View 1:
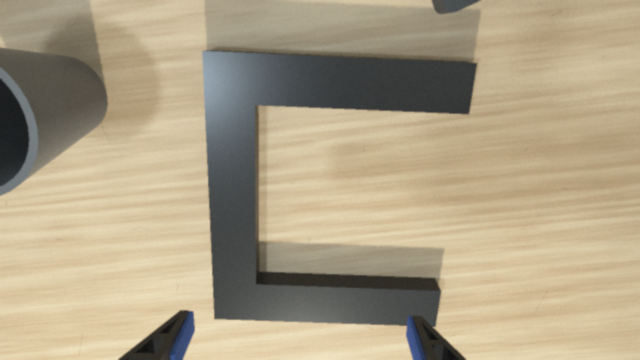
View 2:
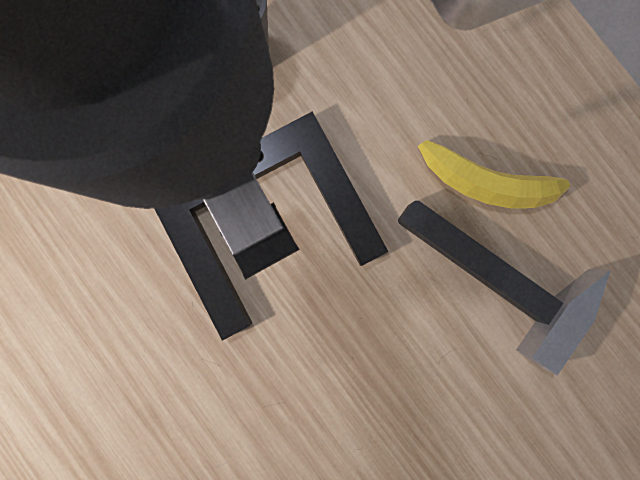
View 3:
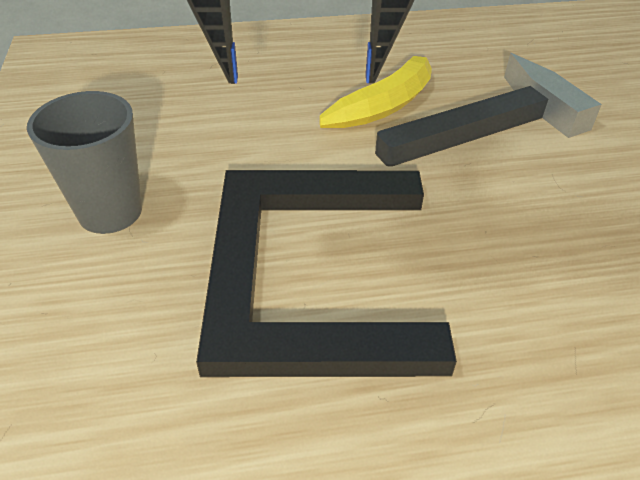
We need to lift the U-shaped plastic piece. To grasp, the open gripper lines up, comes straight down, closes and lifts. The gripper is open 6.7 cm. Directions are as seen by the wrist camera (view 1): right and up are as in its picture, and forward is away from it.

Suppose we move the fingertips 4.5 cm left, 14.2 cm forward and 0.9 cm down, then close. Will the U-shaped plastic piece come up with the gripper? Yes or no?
Yes

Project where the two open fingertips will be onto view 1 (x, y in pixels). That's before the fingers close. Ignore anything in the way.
[189, 262] and [292, 264]

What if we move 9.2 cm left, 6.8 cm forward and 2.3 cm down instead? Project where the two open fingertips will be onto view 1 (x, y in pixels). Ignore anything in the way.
[43, 322] and [184, 325]

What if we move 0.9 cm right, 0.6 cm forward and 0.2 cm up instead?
[226, 308] and [429, 313]

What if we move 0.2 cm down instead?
[194, 325] and [406, 330]

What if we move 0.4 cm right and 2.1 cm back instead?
[185, 346] and [436, 351]
